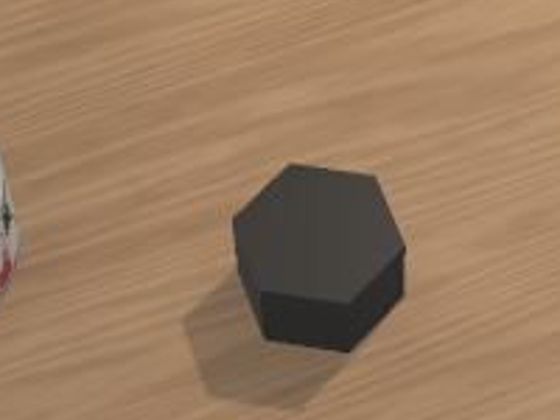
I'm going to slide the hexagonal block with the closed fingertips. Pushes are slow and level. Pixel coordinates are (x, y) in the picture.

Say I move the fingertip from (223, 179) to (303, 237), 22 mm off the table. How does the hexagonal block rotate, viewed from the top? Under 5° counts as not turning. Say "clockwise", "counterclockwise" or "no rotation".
no rotation
